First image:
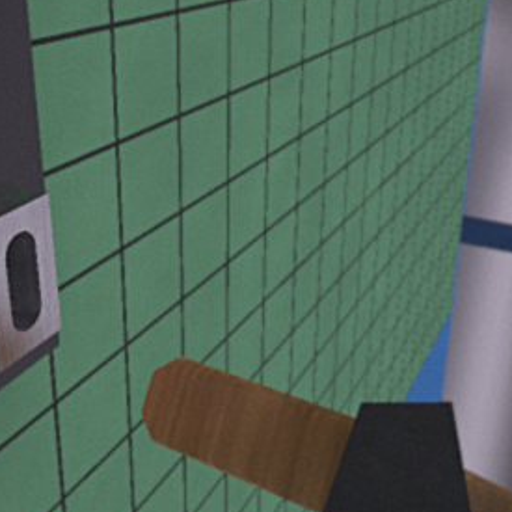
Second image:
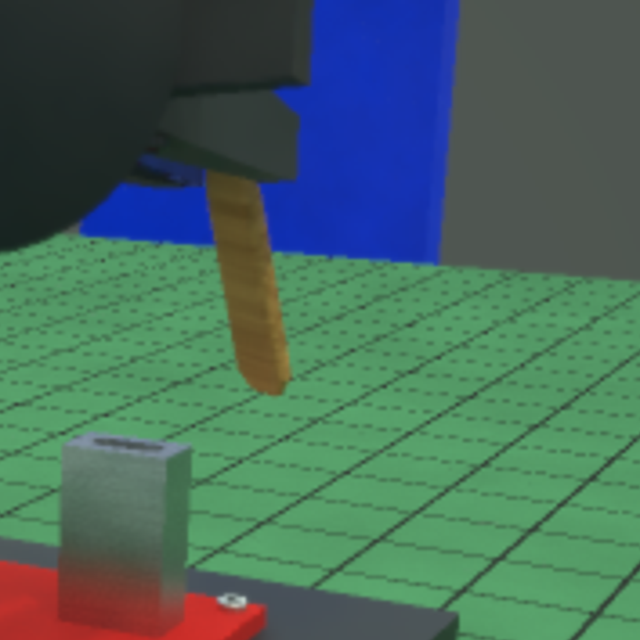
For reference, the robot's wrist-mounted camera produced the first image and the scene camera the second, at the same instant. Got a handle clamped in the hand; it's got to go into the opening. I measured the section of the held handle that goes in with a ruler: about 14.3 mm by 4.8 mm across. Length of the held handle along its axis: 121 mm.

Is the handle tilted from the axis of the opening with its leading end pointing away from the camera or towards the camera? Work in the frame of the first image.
away

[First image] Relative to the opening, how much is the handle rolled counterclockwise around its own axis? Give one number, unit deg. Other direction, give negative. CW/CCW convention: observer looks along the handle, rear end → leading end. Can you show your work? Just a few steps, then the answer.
Across its leading end, its midline runs from [145, 418] to [160, 367]
Matched to the opening, that would run from [156, 414] to [149, 370]
So it's rolled about 31° clockwise
So: -31

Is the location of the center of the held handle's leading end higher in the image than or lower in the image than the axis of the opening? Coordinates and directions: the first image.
lower

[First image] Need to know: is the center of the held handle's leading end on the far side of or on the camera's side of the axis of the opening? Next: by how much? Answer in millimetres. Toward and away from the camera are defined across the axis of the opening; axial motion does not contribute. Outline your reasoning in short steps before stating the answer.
The first image: leading end at [153, 392], opening at [24, 282]
The second image: leading end at [267, 389], opening at [127, 444]
Let g be the gap along the axis, d the offset away from the first image's camera, and s the offset downward in the first image
s ≈ 11.6 mm
In the first image it looks 23.8 mm out along the axis: 0.81 g + 0.59 d - 0.03 s = 23.8
In the second image it looks 27.3 mm across the axis (right is positive): 0.88 d + 0.48 s = 27.3
Solving: g = 11.8 mm, d = 24.7 mm
So: 24.7 mm to the far side

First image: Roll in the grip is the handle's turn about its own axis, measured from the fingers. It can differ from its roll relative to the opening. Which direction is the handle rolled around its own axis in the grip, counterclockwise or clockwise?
clockwise

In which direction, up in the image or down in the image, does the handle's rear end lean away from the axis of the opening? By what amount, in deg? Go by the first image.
5 deg down

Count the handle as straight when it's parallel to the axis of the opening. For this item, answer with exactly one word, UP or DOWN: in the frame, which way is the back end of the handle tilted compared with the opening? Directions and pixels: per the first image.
DOWN
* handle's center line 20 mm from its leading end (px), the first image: [243, 428]
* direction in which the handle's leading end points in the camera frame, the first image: [-0.86, -0.16, 0.49]
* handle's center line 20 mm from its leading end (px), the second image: [251, 298]
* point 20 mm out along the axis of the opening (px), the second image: [130, 347]
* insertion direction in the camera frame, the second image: [0.00, 0.96, 0.27]
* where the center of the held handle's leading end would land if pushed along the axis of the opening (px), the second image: [264, 447]
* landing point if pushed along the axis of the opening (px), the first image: [90, 377]

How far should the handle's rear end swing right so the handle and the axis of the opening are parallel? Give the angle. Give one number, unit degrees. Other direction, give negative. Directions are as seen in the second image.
12
